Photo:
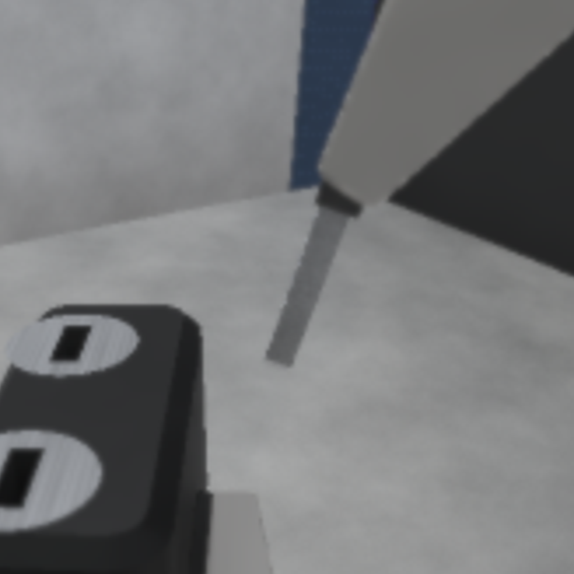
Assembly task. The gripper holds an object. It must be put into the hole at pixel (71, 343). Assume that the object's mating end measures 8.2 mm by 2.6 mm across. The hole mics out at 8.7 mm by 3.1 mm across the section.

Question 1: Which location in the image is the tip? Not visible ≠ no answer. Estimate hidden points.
x=277, y=360

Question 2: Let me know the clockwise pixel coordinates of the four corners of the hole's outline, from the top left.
x=65, y=325, x=92, y=325, x=78, y=363, x=48, y=362

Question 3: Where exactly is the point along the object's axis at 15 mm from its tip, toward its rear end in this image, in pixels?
x=323, y=237

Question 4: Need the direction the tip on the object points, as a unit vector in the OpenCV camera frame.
[-0.26, 0.77, 0.58]

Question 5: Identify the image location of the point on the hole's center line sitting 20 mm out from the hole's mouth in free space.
x=54, y=159

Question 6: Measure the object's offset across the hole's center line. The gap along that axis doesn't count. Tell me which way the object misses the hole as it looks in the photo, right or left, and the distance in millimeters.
Right, 21 millimeters

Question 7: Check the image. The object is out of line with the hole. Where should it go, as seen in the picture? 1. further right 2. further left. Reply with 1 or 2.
2

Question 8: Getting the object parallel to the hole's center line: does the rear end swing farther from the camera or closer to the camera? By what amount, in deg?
farther, 15°

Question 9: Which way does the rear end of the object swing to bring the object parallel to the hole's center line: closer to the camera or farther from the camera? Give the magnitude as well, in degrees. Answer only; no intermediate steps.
farther, 15°

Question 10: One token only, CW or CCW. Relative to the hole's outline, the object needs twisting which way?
CCW

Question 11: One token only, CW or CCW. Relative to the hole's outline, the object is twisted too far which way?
CW

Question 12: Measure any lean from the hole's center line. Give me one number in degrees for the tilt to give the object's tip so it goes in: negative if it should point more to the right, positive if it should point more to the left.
-14°

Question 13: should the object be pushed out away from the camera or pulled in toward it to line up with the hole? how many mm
pushed out away from the camera, 7 mm

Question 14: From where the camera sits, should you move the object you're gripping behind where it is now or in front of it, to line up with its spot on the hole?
Behind

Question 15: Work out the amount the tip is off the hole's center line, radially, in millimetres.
22 mm
